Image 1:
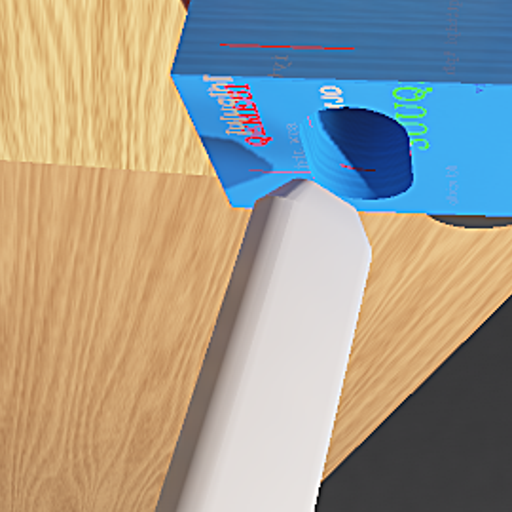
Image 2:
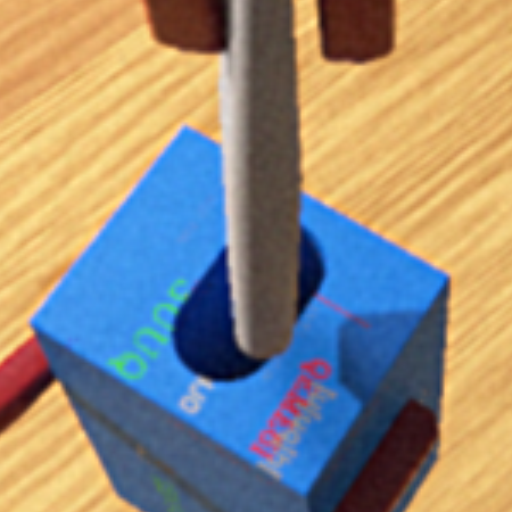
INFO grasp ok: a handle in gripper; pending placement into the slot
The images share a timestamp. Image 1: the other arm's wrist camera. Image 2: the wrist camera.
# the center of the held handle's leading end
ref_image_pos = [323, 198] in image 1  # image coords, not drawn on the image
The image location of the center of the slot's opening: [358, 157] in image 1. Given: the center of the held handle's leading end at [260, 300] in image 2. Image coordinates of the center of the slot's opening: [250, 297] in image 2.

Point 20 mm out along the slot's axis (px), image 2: [235, 225]
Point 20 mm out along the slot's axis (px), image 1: [338, 319]
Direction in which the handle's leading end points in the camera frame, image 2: [-0.09, 0.44, 0.90]
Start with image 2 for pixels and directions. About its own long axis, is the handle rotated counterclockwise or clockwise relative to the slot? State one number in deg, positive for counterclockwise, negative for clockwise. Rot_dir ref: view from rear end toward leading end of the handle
40.1
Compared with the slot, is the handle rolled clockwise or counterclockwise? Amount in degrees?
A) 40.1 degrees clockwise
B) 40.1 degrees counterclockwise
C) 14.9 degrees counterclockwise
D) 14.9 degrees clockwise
B
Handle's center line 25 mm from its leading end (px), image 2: [260, 223]
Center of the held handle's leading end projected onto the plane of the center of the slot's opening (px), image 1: [330, 149]
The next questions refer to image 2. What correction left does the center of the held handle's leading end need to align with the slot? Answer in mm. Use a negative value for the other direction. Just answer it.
1.2
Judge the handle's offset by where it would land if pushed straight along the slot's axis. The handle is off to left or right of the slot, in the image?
Right
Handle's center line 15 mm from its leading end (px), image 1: [289, 323]
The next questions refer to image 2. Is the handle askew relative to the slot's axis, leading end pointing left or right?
Left
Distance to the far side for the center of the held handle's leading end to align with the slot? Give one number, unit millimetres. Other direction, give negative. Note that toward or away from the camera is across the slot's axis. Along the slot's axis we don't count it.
3.4
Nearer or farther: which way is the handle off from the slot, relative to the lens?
Nearer
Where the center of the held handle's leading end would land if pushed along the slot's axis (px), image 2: [264, 322]
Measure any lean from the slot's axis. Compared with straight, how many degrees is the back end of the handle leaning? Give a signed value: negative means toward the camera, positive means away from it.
-5.6°
